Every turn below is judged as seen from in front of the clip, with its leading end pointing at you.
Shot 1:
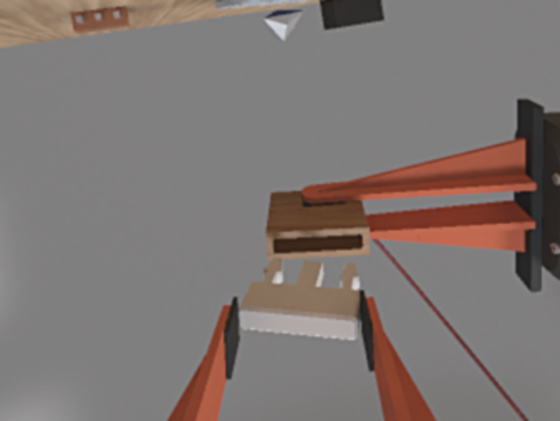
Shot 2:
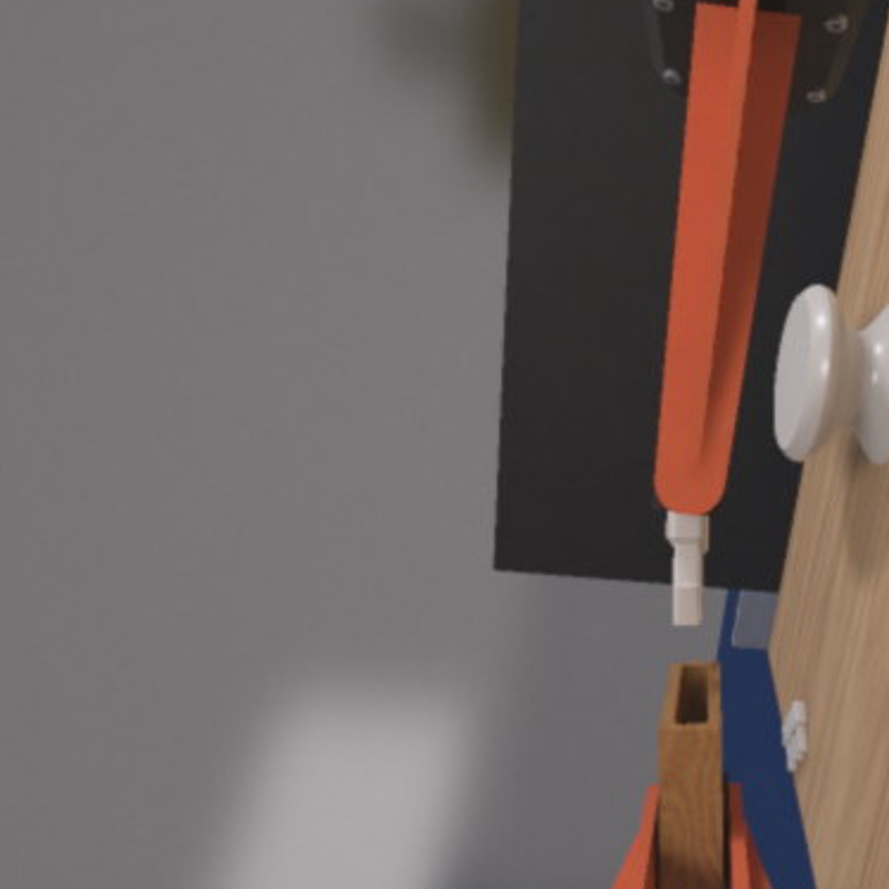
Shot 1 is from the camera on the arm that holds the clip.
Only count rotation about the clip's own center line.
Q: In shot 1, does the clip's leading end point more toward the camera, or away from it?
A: Away
